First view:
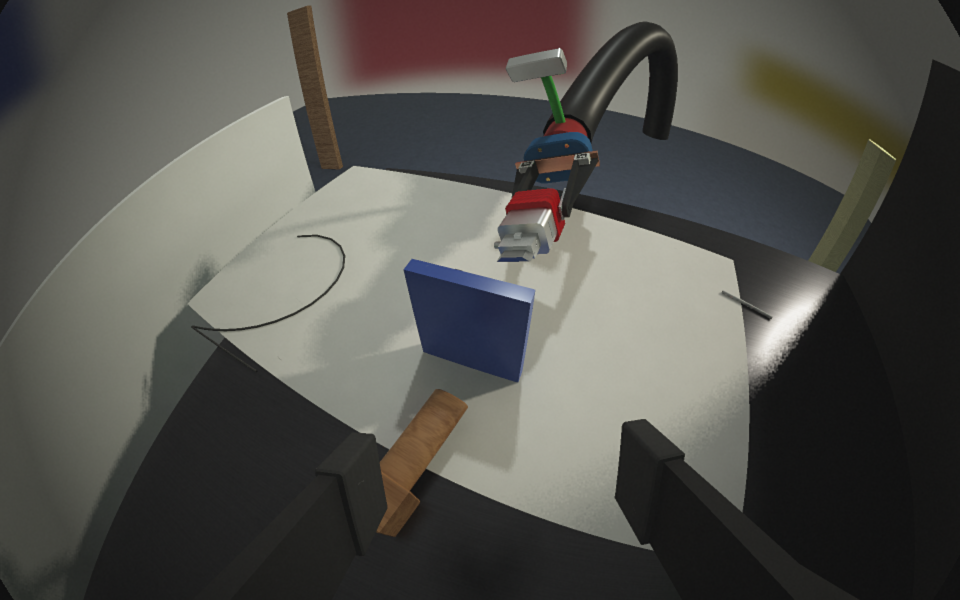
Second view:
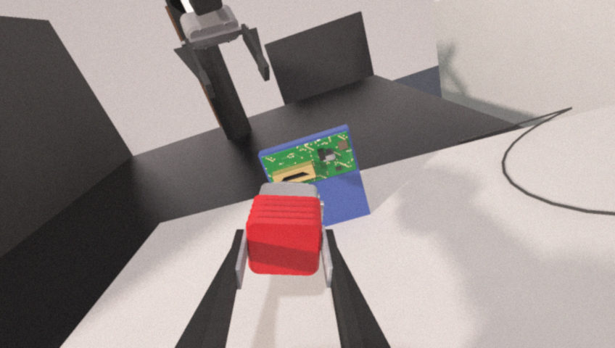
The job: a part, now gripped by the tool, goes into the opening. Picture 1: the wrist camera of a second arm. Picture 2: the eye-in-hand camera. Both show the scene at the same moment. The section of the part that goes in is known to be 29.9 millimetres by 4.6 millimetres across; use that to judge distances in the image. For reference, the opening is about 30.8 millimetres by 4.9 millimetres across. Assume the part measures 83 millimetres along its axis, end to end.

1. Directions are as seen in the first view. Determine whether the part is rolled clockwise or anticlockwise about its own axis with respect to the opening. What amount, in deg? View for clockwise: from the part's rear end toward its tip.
clockwise, 20 degrees
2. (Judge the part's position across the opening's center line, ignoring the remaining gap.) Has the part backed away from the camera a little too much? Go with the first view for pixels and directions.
No
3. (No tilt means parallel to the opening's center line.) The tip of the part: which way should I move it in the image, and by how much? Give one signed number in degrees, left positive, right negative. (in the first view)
-3°
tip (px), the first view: (512, 259)
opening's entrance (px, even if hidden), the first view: (499, 293)
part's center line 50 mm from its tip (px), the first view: (530, 225)
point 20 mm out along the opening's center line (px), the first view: (507, 276)
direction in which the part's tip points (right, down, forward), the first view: [-0.41, 0.67, -0.62]
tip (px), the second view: (291, 183)
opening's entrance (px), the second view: (294, 176)
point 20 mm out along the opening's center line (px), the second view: (294, 186)
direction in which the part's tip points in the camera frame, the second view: [0.00, -0.45, 0.90]
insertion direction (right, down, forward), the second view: [-0.04, -0.43, 0.90]
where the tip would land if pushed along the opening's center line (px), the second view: (291, 169)
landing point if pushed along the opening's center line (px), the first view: (499, 285)
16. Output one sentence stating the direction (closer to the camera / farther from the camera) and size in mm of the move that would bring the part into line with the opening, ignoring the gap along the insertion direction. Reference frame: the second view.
Move it 8.1 mm farther from the camera.
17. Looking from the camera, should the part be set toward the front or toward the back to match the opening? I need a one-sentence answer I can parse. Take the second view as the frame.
It should be set toward the back.
